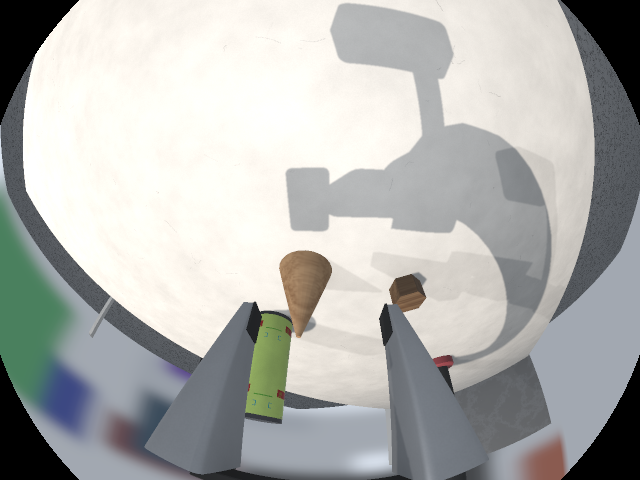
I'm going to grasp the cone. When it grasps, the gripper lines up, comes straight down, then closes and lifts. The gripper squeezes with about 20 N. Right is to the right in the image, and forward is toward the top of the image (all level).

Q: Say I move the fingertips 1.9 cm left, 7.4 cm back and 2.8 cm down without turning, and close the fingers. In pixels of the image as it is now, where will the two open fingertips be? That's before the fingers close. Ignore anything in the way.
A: [263, 327] and [338, 331]

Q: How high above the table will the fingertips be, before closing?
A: 5.1 cm

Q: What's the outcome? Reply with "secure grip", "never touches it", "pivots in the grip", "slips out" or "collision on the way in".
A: never touches it
